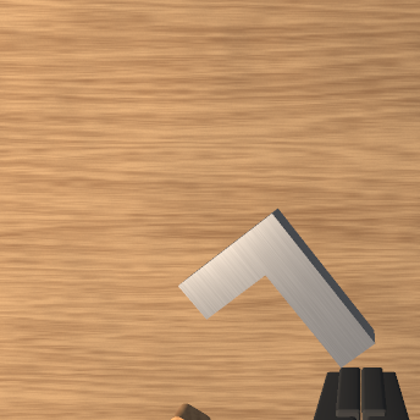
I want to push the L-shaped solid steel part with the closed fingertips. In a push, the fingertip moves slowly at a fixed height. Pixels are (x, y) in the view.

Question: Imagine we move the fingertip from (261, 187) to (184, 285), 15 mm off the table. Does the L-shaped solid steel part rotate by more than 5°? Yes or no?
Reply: Yes
